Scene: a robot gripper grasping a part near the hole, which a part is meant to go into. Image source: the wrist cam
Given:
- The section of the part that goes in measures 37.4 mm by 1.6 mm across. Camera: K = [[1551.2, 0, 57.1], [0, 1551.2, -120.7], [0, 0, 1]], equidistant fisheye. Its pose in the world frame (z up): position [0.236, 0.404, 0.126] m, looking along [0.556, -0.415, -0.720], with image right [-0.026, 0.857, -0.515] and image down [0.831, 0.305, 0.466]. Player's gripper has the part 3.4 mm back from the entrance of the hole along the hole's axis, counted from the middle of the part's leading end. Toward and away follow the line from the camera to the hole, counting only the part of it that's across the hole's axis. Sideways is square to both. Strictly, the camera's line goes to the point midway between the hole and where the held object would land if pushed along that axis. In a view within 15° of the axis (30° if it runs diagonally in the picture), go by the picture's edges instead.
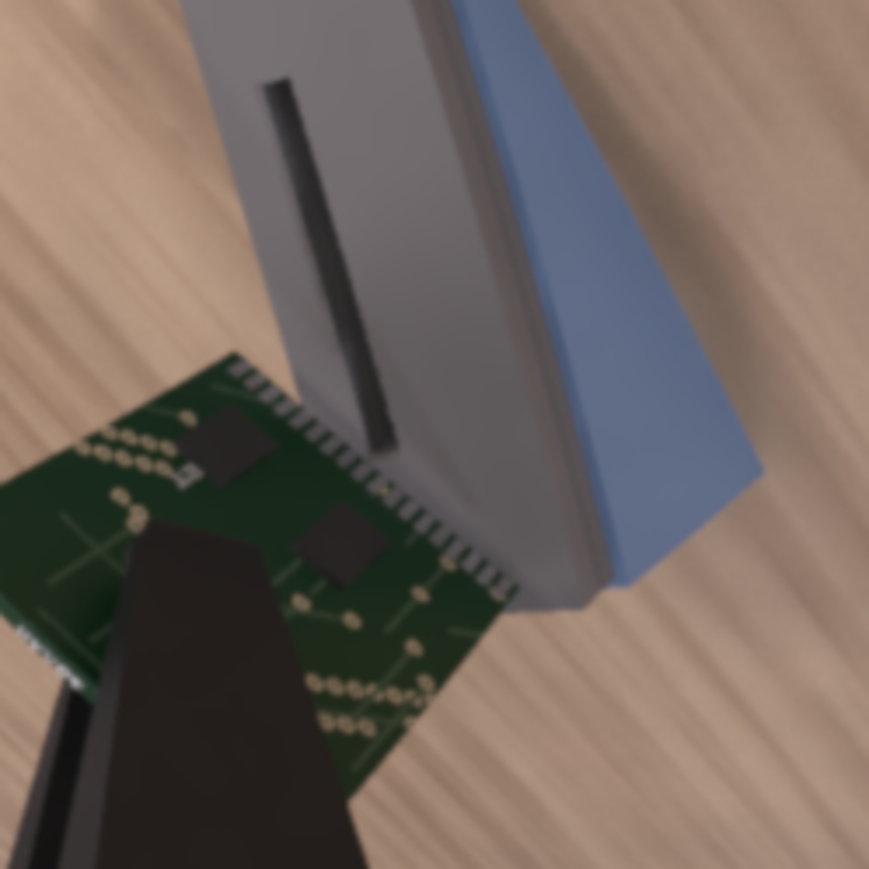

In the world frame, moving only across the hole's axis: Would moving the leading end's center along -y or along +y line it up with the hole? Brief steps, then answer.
Move down in the image ≈ -19.5 mm, along [0.45, 0.81, 0.38]
Move farther from the camera ≈ -5.8 mm, along [0.84, -0.53, 0.13]
y: -19.5 × 0.81 + -5.8 × -0.53 = -12.7 mm
So: -y

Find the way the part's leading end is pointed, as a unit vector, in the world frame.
[0.43, 0.13, -0.90]

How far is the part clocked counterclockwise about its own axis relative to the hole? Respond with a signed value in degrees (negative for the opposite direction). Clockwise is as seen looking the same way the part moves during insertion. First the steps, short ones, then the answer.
Across its leading end, its midline runs from (232, 354) to (516, 592)
Matched to the hole, that would run from (321, 296) to (418, 640)
So it's rolled about 38° counterclockwise
So: 38

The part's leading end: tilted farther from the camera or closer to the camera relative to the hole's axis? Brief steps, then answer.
Leading end at (372, 473)
20 mm back along its center line: (281, 551)
If it were straight, that would be at (249, 556)
The difference has a component of 27.8 px closer to the camera
At about 8.0 px/mm, that's 27.8 / 8.0 = 3.5 mm
Its tail end leans asin(3.5 / 20) = 10° that way, so its leading end points farther from the camera
So: Farther

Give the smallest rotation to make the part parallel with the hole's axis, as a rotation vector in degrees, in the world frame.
[7, 7, 4]

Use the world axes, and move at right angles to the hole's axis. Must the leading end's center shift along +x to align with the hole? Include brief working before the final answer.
Move down in the image ≈ -19.5 mm, along [0.45, 0.81, 0.38]
Move farther from the camera ≈ -5.8 mm, along [0.84, -0.53, 0.13]
x: -19.5 × 0.45 + -5.8 × 0.84 = -13.6 mm
So: No

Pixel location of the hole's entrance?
(329, 271)

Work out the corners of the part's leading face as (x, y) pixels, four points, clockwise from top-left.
(236, 349), (521, 586), (511, 597), (228, 360)

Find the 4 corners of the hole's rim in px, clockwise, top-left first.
(258, 86), (286, 78), (397, 453), (369, 456)

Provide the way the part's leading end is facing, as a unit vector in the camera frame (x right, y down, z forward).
[0.56, -0.02, 0.83]

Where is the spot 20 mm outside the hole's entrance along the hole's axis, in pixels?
(203, 334)

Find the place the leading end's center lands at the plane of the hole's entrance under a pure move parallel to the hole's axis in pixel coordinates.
(390, 460)
